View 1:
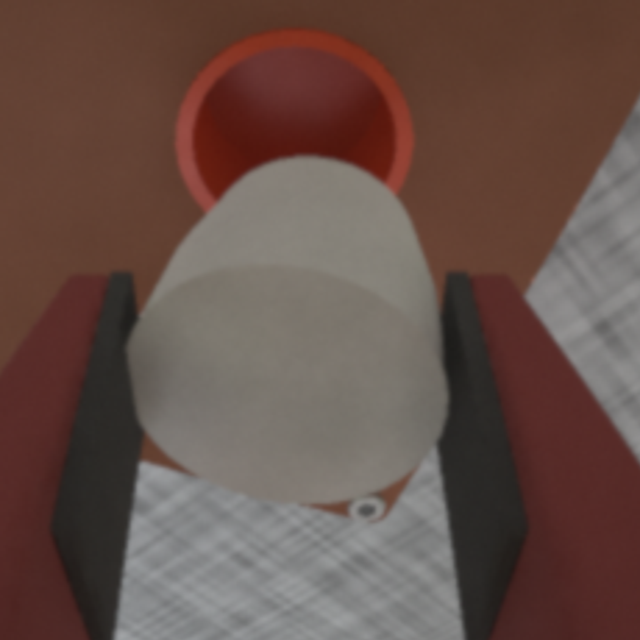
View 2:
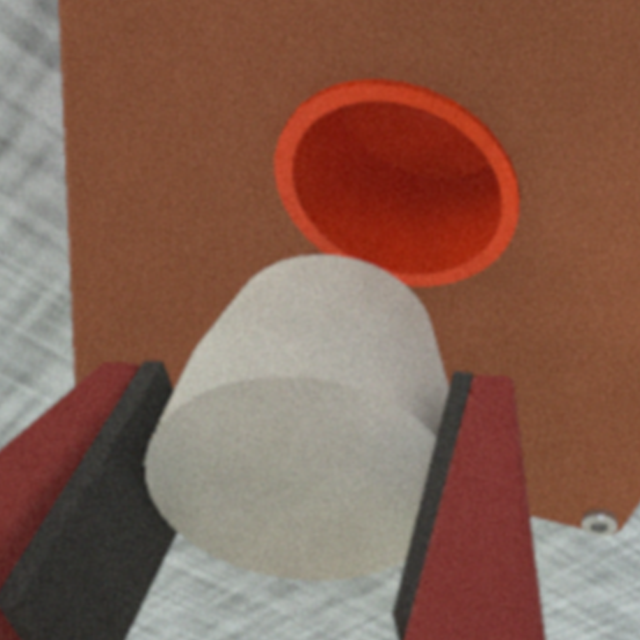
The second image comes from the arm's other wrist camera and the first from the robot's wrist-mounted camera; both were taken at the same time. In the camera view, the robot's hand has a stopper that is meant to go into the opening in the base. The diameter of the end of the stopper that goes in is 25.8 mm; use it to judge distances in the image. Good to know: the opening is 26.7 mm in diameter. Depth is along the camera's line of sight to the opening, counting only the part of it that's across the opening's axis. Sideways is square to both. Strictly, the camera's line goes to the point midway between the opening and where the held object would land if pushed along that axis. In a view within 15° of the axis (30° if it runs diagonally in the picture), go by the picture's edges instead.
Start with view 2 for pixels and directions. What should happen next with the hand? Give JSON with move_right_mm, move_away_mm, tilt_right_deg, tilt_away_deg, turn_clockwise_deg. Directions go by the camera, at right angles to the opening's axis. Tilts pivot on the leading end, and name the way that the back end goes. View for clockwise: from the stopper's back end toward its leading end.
{"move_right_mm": 1.9, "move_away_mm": 0.0, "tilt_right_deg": -5, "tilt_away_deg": 8, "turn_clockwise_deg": 0}

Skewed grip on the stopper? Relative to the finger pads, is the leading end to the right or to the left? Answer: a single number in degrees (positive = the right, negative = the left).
-8

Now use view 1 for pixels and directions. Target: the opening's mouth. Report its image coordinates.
[294, 144]

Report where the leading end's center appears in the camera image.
[313, 247]

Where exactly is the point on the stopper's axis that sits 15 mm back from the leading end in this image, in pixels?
[294, 340]

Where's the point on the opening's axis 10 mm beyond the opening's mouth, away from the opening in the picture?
[294, 175]

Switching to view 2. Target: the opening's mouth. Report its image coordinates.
[398, 194]

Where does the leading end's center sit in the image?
[334, 336]

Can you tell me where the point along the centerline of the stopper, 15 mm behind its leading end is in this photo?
[317, 431]

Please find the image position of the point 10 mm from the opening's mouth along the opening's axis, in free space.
[383, 243]

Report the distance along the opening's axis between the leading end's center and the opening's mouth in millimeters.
27.0 mm

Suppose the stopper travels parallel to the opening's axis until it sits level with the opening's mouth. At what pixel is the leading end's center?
[383, 189]

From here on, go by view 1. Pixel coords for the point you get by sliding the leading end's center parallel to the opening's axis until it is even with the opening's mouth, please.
[308, 149]
